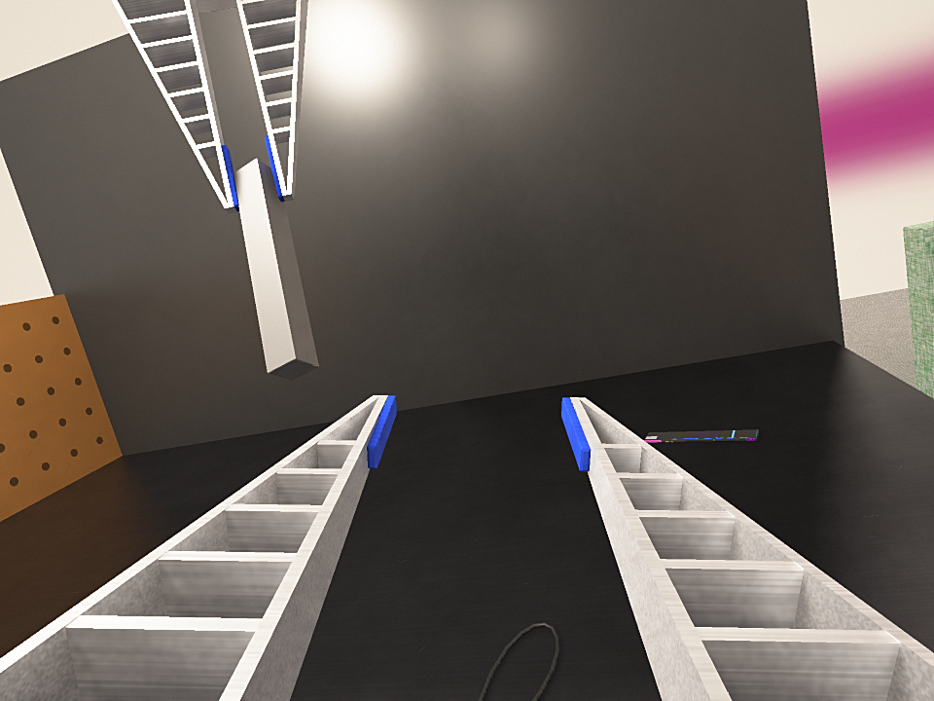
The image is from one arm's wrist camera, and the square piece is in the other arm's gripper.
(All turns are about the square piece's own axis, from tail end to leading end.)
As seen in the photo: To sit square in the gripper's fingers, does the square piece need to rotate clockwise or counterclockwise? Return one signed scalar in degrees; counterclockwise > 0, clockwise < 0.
-27
